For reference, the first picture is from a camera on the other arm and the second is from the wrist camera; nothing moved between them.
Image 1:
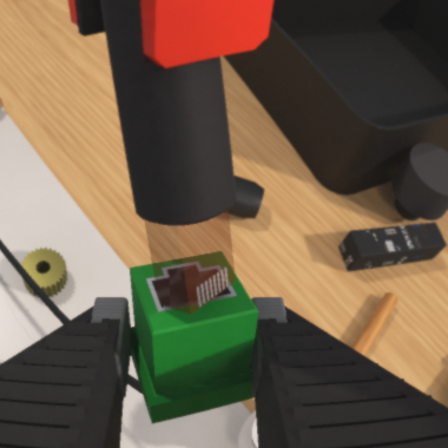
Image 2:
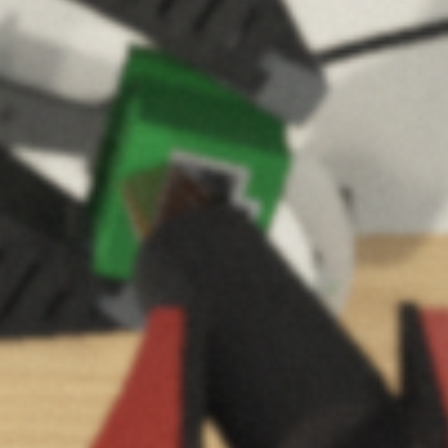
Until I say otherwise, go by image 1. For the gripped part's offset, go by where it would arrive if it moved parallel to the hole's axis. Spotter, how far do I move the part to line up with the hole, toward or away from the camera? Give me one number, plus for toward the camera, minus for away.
-3.3 mm
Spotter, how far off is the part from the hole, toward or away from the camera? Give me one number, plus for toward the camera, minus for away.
+3.3 mm
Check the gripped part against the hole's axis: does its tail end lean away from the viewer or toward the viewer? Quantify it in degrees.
12° away
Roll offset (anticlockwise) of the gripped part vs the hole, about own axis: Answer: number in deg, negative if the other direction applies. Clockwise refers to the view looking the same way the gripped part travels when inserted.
+33
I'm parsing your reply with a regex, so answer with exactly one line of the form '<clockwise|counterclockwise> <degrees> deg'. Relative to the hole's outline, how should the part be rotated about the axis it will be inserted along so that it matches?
clockwise 33 deg
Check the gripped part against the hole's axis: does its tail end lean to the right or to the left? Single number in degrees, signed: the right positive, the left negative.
-8
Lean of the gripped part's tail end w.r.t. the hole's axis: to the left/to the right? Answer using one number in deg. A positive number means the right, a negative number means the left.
-8
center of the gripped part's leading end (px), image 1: (198, 293)
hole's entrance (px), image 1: (190, 287)
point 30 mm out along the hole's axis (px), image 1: (193, 120)
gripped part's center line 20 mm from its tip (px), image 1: (181, 176)
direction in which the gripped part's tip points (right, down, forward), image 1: [0.13, 0.92, 0.37]
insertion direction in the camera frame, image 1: [-0.01, 0.83, 0.56]
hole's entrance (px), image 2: (193, 217)
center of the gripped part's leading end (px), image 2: (161, 216)
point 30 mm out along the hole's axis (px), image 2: (204, 342)
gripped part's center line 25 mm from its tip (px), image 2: (231, 313)
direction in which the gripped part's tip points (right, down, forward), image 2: [-0.27, -0.25, 0.93]
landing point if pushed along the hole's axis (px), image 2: (161, 210)
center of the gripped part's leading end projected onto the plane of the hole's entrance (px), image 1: (198, 300)
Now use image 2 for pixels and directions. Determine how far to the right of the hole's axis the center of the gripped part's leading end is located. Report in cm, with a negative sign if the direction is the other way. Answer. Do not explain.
-0.34
